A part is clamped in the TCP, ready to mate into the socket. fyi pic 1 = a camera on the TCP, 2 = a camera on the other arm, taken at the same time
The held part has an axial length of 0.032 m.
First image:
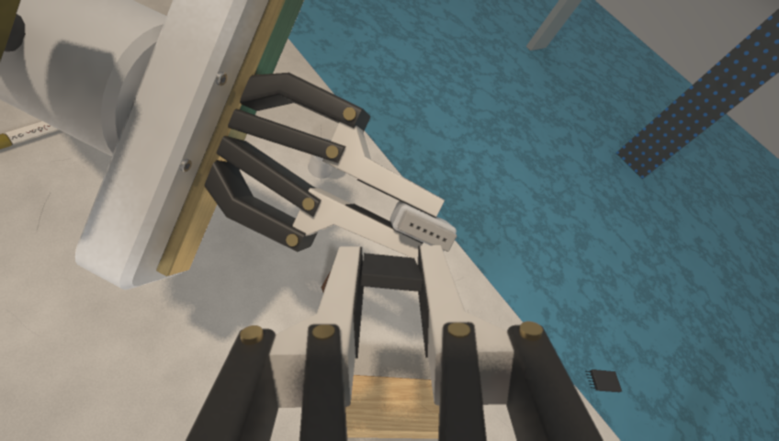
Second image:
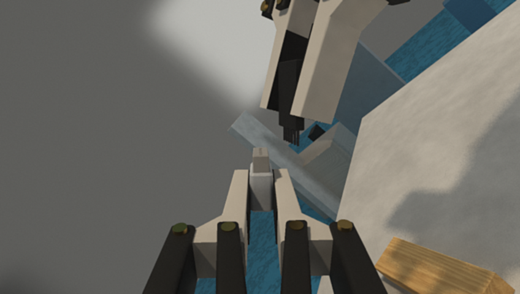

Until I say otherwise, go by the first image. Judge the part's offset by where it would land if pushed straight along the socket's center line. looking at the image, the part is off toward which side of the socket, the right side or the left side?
the left side
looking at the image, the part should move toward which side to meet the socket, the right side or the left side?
the right side
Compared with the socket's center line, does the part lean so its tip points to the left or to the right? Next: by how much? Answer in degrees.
2° right
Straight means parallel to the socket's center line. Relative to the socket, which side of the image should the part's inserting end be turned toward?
Left
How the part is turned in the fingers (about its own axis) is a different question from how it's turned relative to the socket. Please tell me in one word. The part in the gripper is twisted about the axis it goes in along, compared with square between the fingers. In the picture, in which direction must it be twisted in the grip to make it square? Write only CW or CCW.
CCW
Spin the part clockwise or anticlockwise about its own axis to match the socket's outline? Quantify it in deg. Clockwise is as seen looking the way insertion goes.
19° clockwise
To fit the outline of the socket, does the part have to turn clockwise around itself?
yes
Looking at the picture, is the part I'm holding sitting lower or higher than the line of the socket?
lower
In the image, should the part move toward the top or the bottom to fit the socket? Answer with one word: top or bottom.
top
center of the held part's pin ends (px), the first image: [387, 256]
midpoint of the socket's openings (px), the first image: [428, 232]
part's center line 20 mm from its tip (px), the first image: [390, 271]
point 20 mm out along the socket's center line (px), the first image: [438, 245]
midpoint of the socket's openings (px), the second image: [260, 151]
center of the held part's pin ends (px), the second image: [290, 143]
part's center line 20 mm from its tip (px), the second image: [290, 92]
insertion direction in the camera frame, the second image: [0.02, 0.98, 0.18]
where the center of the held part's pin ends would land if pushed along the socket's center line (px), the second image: [290, 155]
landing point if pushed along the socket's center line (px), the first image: [386, 252]
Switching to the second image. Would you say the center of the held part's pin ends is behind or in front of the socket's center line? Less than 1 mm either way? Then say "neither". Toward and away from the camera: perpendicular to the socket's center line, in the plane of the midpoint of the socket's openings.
in front
